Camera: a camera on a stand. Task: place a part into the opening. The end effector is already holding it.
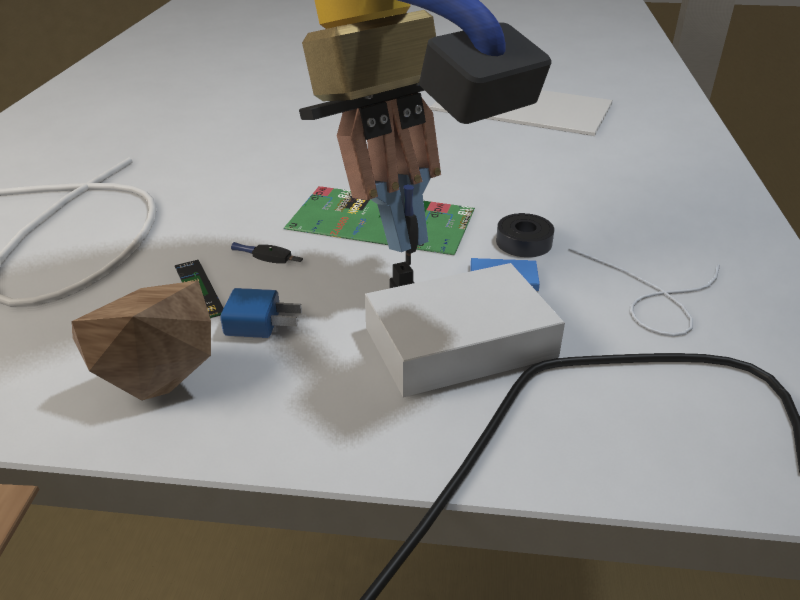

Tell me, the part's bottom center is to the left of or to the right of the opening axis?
right
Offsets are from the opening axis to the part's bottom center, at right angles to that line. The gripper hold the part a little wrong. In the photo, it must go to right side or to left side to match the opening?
Left side
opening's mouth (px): [403, 267]
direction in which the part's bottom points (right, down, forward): [0.00, 0.81, 0.59]
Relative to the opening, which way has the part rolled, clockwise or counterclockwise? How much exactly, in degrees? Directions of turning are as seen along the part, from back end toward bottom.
Unclear from this view: probably between 5° counterclockwise and 66° counterclockwise. I'd look again from closer, or from another side.
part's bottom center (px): [408, 263]
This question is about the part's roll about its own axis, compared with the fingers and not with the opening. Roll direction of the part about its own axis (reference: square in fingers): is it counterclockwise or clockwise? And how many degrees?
Hard to tell from this view: somewhere between 9° clockwise and 52° counterclockwise. A closer look or another angle would help.
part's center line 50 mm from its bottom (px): [408, 190]
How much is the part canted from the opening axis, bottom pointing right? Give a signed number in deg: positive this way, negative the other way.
0
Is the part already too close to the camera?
No
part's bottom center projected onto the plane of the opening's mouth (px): [408, 265]
